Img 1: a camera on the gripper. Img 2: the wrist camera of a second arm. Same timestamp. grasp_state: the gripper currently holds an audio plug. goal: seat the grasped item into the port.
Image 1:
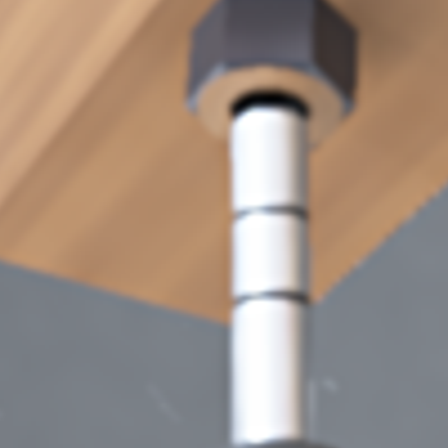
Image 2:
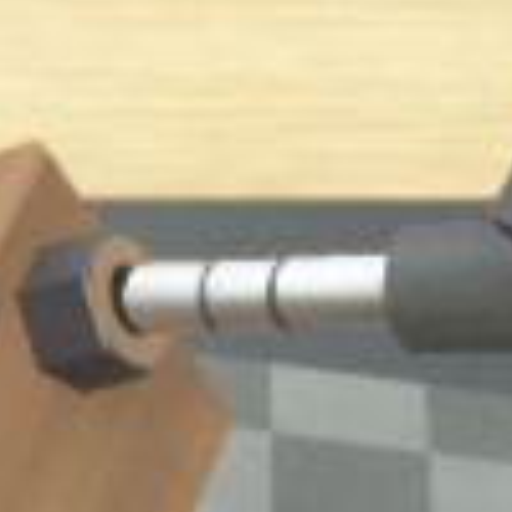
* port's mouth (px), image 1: [270, 110]
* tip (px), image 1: [270, 116]
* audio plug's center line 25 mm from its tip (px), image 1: [274, 399]
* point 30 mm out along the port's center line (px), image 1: [251, 425]
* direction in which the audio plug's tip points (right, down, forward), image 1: [-0.01, -0.97, 0.25]
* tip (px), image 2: [136, 299]
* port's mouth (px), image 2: [131, 300]
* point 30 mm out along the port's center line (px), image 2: [403, 221]
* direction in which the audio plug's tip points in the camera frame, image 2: [-0.76, 0.07, 0.65]
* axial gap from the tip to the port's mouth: 1 mm
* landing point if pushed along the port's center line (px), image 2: [131, 300]
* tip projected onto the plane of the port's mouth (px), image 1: [271, 110]
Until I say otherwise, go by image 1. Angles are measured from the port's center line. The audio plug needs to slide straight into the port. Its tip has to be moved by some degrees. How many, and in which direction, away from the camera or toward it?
11 degrees, away from the camera.
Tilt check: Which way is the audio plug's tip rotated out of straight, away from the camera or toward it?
The tip is rotated 11° toward the camera.
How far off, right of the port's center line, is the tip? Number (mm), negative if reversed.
0
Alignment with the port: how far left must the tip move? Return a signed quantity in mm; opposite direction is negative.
0
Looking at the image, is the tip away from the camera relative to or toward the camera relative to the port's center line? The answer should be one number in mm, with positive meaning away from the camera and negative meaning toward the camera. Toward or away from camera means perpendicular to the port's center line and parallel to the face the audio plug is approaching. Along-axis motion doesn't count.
0
